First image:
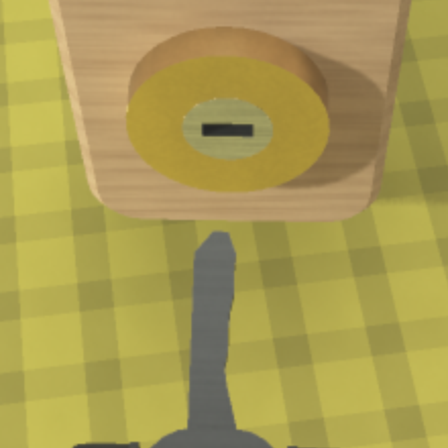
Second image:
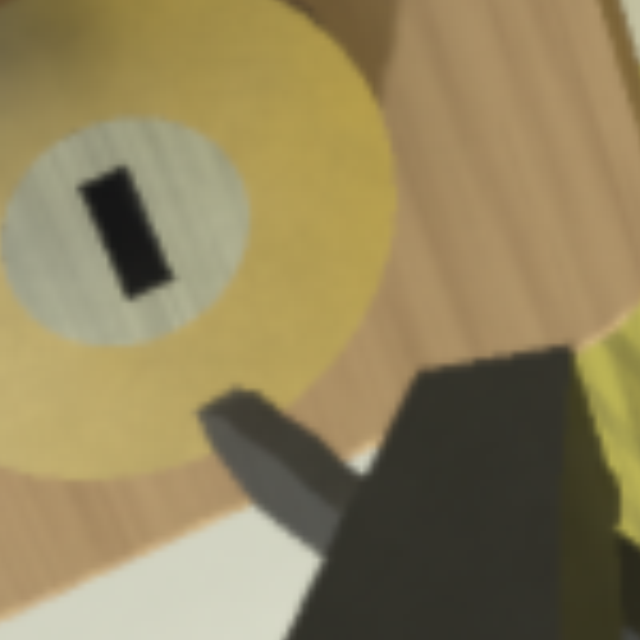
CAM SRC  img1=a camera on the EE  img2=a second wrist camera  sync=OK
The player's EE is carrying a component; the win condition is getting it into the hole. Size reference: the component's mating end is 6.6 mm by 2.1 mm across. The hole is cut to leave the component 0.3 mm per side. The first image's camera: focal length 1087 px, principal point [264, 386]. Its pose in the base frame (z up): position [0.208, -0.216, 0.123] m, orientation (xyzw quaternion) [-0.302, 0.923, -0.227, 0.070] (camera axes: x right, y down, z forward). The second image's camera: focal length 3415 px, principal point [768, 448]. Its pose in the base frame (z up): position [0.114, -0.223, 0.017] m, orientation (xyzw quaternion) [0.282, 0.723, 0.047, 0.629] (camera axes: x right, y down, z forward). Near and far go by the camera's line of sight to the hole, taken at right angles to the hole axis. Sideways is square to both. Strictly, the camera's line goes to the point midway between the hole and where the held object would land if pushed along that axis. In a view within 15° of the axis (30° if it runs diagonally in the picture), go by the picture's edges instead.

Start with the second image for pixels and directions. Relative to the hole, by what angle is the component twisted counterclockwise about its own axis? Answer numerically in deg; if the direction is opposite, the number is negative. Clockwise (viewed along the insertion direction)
-1
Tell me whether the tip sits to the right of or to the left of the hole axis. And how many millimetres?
left, 0.6 mm
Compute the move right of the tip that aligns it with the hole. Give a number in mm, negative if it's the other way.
0.6
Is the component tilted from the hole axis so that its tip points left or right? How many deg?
left, 13 deg
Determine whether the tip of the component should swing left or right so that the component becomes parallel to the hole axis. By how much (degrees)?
right, 13 deg
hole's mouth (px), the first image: [227, 129]
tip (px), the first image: [220, 234]
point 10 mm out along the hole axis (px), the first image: [225, 187]
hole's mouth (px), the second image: [126, 233]
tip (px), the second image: [221, 415]
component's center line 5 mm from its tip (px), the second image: [276, 456]
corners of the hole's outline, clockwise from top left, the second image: [76, 185], [126, 162], [175, 279], [126, 301]
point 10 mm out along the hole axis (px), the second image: [181, 324]
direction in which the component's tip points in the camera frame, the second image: [-0.61, -0.37, 0.70]
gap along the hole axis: 18.1 mm
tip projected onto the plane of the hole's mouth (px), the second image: [117, 243]
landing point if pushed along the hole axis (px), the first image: [225, 126]
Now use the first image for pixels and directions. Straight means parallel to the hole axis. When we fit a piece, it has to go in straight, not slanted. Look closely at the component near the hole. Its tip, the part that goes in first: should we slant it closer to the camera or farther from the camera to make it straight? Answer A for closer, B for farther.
B
